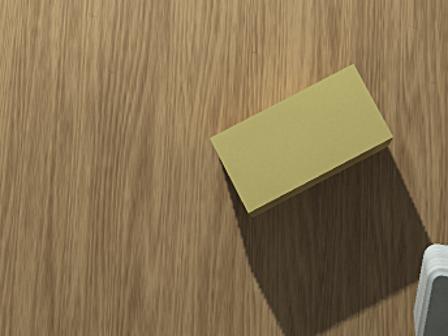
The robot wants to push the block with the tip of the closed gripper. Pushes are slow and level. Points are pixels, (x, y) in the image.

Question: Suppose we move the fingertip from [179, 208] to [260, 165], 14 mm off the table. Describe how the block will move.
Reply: It slides along with almost no turn.
